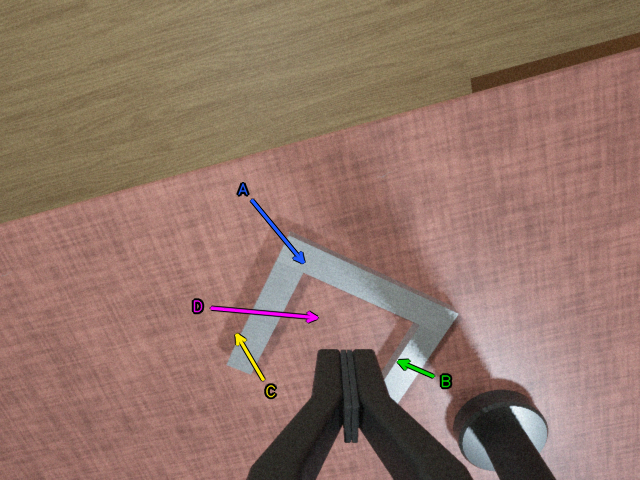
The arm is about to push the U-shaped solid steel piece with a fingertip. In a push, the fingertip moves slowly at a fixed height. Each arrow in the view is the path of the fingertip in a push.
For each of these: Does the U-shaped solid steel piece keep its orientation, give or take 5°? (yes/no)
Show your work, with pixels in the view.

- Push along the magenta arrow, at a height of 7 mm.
Center of mass: [347, 321]
Path: [211, 308] to [316, 317]
Looking along the push, its line passes 1 mm left of the center of mass.
That leaves almost no lever to turn it.
Answer: yes
